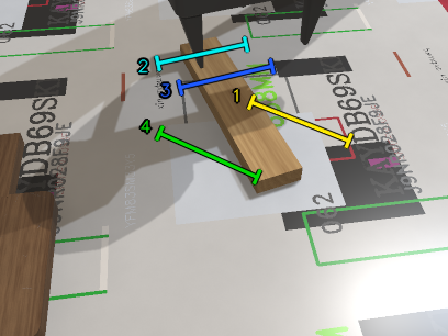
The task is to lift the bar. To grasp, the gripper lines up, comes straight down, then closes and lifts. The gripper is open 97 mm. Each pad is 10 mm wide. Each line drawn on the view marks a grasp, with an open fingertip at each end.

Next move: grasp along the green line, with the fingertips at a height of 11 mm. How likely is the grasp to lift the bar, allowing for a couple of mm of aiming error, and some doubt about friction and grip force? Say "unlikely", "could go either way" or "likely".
unlikely
